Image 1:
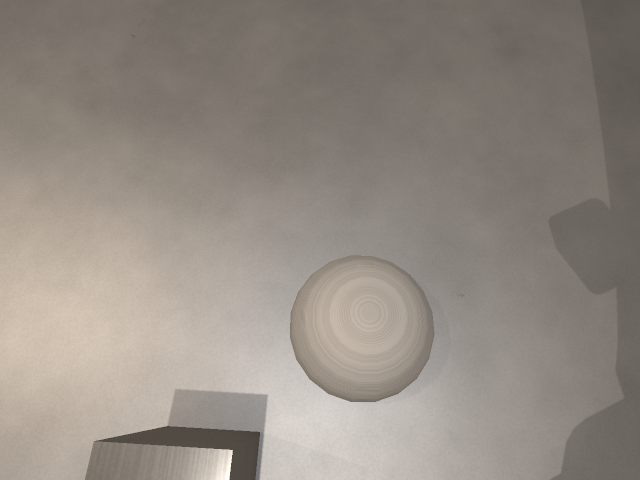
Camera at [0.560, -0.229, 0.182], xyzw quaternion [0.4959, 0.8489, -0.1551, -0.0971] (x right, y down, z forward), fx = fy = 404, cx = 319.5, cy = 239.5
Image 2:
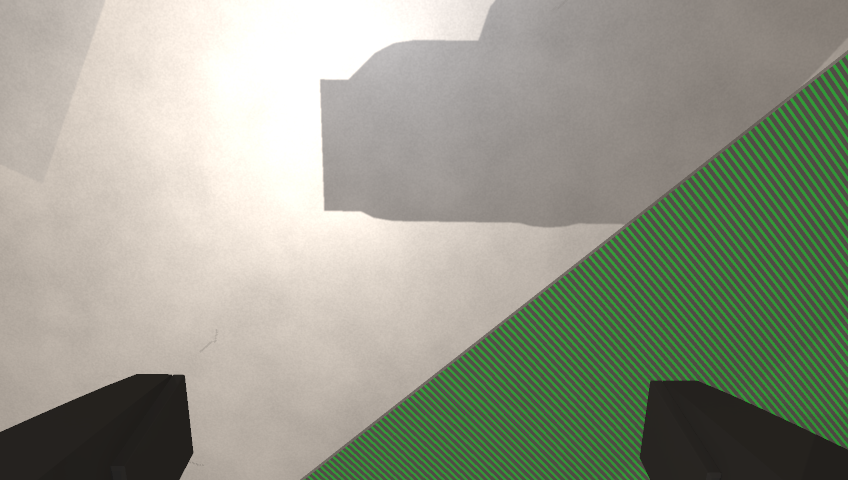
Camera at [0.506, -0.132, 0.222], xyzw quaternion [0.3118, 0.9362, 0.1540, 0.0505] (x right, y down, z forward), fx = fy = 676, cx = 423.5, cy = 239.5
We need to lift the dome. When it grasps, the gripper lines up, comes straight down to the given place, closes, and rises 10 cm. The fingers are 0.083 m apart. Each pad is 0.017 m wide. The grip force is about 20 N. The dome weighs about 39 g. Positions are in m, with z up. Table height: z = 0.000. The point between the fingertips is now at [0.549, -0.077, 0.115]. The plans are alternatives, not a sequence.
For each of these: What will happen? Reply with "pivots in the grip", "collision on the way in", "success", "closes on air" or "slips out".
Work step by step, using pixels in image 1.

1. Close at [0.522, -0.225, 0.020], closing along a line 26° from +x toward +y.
Open fingertips: [369, 424] and [373, 218]
Their height above the table: 0.020 m
Way in: clear.
The fingers overlap it by 0.012 m from their tips.
They meet a corner or a slope.
That's too steep for friction to hold.
Answer: slips out

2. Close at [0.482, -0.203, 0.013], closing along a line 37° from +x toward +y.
Open fingertips: [433, 179] and [481, 358]
Their height above the table: 0.013 m
Way in: clear.
Between the pads: nothing. They close 0.007 m to the side of it.
Answer: closes on air
